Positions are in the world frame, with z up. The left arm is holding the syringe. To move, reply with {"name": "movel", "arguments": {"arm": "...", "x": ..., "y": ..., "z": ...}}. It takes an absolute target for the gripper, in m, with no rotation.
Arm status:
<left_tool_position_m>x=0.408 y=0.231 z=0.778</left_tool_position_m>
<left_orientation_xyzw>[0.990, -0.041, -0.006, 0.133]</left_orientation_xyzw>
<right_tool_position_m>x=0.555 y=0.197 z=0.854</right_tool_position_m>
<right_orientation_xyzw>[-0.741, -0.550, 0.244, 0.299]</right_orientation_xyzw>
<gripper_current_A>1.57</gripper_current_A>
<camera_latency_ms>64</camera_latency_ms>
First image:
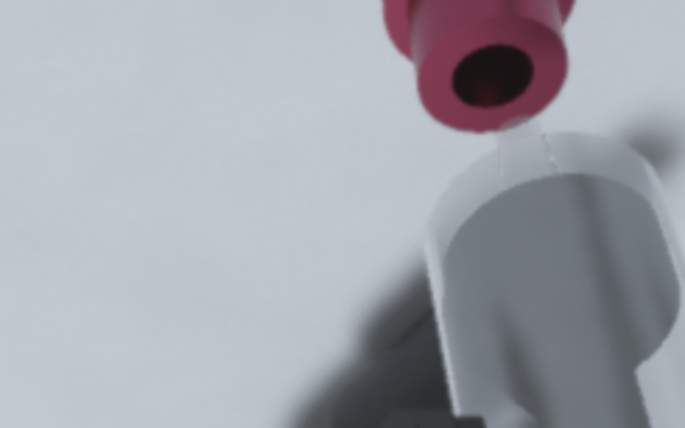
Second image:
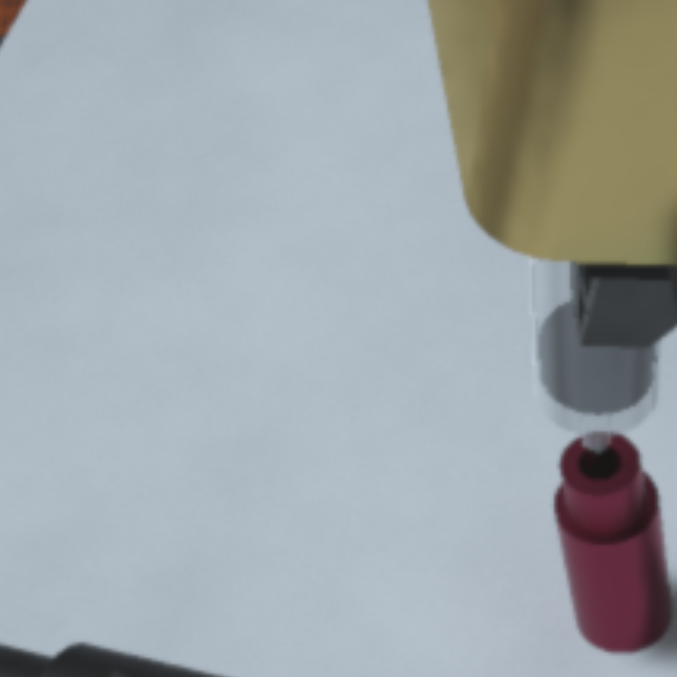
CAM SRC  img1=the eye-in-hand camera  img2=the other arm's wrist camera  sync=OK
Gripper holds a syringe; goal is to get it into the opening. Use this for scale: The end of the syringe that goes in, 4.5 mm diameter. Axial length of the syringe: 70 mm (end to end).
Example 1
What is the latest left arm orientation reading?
[0.990, -0.041, -0.006, 0.133]
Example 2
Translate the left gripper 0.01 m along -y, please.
{"name": "movel", "arguments": {"arm": "left", "x": 0.408, "y": 0.221, "z": 0.778}}
